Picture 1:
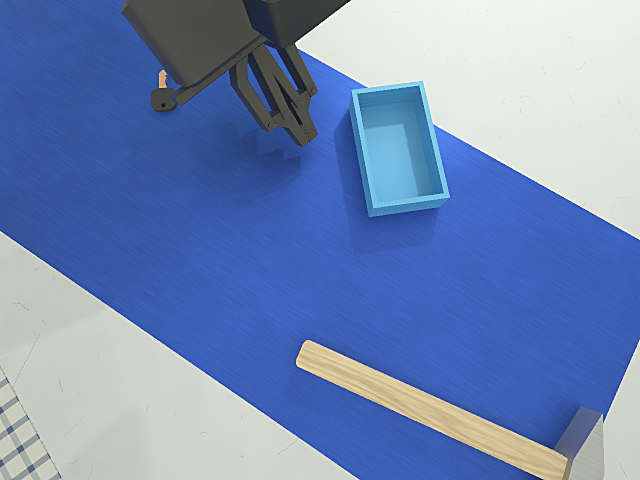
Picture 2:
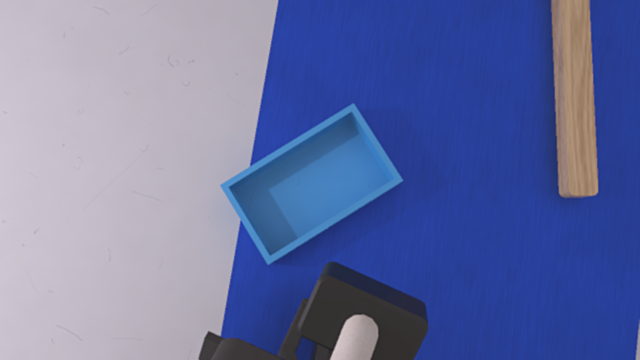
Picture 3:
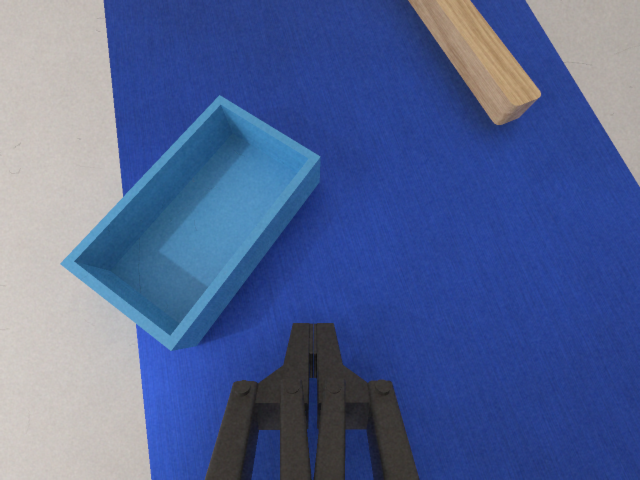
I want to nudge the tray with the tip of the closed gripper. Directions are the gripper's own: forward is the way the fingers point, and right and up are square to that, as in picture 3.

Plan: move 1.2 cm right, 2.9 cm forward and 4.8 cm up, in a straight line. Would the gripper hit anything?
No.

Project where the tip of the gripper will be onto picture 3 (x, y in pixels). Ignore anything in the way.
(342, 202)

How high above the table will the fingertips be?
3.0 cm
